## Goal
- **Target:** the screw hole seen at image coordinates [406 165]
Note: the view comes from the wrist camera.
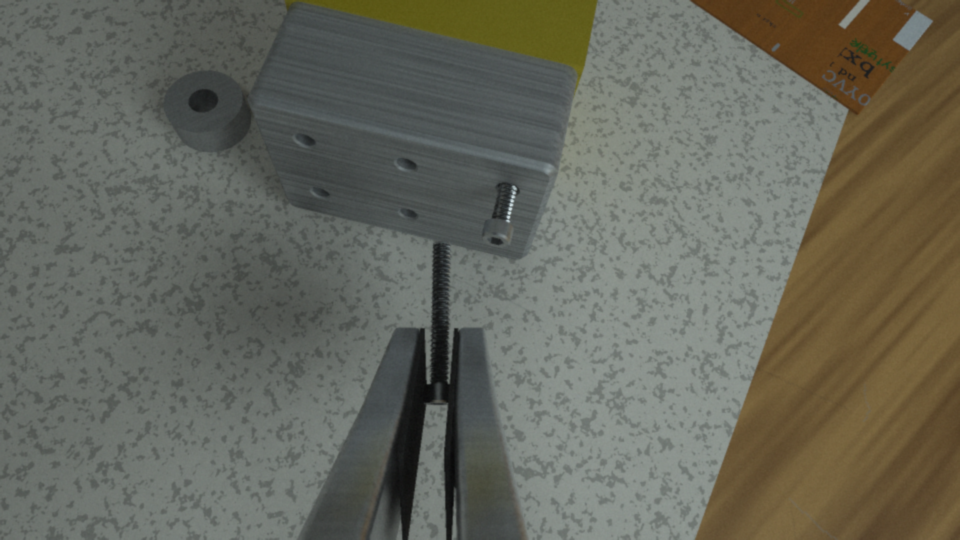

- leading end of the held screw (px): (441, 243)
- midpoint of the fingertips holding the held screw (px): (440, 363)
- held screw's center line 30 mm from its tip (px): (439, 387)
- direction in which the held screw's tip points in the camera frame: [0.00, -0.95, 0.31]
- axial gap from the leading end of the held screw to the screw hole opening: 13.5 mm
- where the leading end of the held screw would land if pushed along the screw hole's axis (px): (456, 189)
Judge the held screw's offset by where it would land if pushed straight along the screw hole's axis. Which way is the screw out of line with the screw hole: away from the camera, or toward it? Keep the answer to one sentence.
It is out of line away from the camera.
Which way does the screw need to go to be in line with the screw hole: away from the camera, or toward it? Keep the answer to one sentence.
It needs to go toward the camera.
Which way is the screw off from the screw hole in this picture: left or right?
right
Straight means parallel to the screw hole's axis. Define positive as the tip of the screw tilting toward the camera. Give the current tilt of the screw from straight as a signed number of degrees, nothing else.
3
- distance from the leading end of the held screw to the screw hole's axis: 12.4 mm
